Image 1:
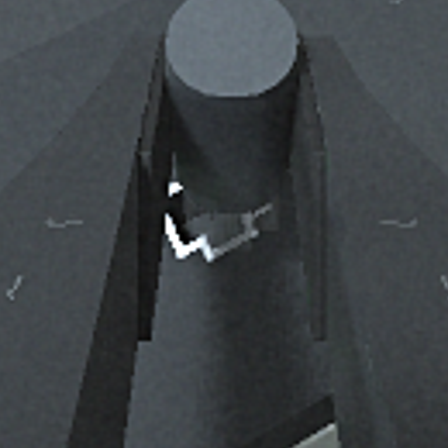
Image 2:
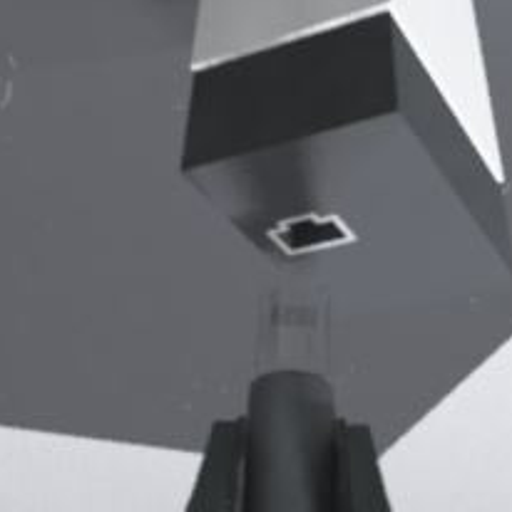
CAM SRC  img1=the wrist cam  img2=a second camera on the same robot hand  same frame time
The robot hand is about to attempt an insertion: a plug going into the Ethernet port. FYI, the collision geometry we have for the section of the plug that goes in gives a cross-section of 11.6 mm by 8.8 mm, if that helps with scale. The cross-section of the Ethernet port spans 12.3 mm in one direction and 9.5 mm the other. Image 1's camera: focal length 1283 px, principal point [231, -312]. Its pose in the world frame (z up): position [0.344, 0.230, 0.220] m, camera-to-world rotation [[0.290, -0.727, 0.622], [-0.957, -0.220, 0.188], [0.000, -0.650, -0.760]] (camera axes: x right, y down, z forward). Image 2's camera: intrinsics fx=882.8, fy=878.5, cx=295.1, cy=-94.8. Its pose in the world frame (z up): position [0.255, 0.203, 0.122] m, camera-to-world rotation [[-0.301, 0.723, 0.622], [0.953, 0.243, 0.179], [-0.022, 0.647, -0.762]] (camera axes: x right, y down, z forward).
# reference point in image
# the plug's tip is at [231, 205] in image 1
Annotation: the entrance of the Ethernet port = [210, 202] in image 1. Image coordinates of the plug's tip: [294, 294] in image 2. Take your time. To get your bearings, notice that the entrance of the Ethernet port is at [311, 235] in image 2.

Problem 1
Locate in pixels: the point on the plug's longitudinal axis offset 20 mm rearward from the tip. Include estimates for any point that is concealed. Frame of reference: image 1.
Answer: [231, 147]

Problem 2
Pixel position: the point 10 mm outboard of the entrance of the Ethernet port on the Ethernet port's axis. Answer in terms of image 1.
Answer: [209, 177]

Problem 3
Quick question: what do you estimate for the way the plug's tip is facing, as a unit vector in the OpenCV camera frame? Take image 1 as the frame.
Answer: [0.00, 0.65, 0.76]

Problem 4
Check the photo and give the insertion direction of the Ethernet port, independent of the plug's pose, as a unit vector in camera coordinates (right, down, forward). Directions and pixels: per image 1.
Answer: [0.00, 0.65, 0.76]

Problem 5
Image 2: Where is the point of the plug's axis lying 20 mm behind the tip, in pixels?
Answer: [291, 420]

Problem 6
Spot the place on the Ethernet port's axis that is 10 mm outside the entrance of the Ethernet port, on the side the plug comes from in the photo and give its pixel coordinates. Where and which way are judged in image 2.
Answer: [311, 286]

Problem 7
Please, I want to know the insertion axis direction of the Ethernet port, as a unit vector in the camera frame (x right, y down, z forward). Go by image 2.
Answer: [0.02, -0.65, 0.76]

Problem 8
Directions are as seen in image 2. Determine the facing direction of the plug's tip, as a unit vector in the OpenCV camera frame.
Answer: [0.02, -0.65, 0.76]

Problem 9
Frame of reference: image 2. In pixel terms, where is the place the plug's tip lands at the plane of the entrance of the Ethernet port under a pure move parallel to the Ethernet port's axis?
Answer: [296, 220]

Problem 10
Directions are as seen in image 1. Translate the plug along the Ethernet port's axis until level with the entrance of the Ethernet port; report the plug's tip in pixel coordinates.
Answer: [231, 240]

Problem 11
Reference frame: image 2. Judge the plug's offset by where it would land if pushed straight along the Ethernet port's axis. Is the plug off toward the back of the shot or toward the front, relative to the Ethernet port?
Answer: Toward the front

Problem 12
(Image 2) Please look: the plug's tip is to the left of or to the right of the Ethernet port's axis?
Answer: left

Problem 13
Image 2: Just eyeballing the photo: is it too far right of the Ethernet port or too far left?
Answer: It's too far left.

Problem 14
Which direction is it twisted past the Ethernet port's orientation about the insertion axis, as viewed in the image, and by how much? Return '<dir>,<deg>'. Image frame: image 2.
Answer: clockwise,28

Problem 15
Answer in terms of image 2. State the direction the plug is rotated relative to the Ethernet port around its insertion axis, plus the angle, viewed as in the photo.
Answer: clockwise, 28°

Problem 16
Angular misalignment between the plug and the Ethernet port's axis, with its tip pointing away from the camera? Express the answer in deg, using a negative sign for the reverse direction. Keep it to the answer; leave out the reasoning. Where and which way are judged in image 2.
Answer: 0
